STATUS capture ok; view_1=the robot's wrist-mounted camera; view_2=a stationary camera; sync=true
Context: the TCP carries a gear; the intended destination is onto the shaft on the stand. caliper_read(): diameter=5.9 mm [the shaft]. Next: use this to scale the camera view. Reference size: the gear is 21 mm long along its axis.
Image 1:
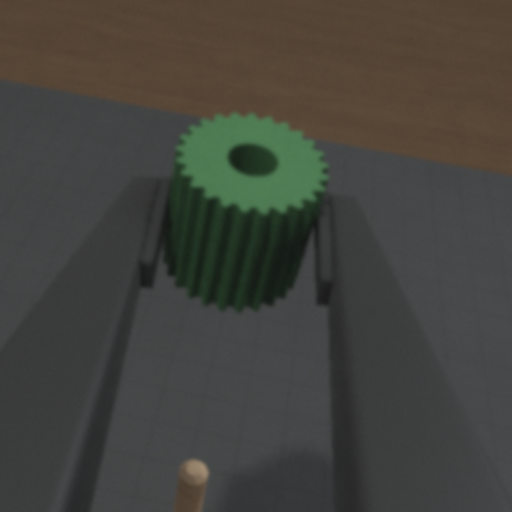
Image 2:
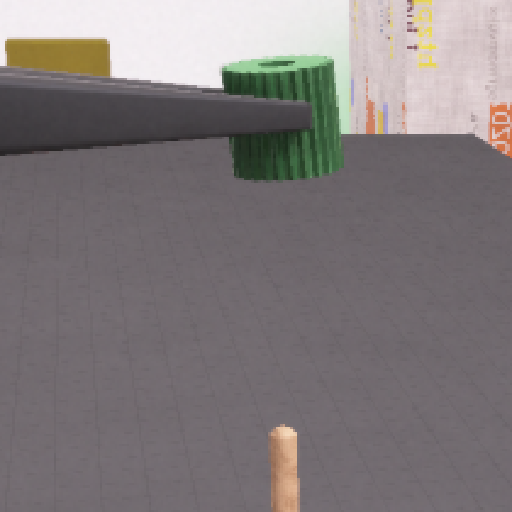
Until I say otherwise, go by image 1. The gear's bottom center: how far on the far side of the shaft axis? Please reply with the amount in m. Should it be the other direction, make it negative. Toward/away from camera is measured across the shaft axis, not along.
0.003
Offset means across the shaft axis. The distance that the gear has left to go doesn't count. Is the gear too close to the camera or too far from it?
Too far
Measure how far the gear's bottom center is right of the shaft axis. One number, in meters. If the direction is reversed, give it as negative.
0.000
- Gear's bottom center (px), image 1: (230, 259)
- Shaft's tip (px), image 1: (194, 468)
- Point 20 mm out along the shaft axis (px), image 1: (205, 406)
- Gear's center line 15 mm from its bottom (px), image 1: (245, 191)
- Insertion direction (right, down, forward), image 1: [-0.11, 0.77, 0.62]
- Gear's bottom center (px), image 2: (289, 169)
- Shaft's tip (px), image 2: (283, 428)
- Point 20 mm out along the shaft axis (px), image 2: (280, 336)
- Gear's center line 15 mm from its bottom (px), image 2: (280, 94)
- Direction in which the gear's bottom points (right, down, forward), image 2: [0.05, 0.92, 0.39]
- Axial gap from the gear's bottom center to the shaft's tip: 0.054 m
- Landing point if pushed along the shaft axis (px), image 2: (295, 427)
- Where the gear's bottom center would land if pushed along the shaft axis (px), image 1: (196, 458)
